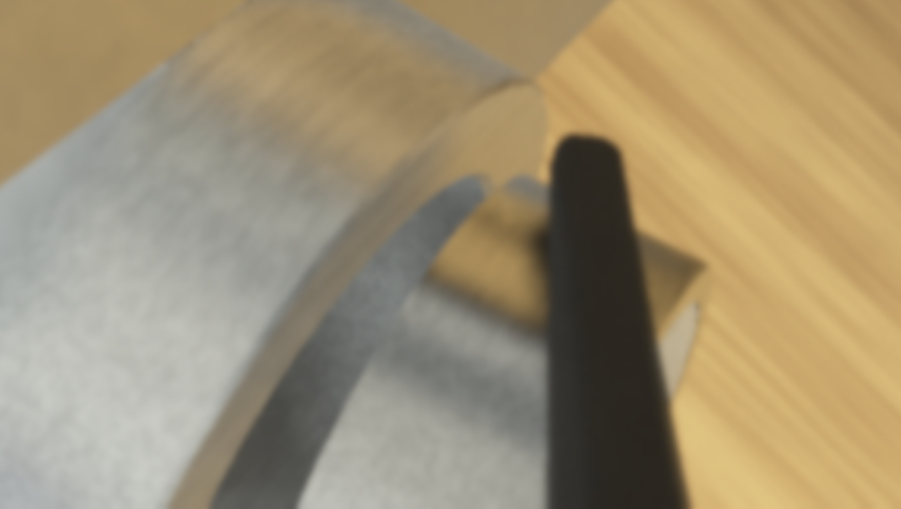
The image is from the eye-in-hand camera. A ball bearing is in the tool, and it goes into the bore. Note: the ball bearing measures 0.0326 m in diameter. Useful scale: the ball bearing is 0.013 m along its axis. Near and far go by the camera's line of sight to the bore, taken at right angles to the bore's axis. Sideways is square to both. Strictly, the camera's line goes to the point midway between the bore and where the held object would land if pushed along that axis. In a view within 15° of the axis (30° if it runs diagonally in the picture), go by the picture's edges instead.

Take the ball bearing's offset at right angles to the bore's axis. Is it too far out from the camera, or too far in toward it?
Too far in toward the camera, 7.1 mm.

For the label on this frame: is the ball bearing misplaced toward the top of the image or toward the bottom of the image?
Top

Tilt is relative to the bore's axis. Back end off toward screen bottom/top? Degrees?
Toward screen top, 4.9°
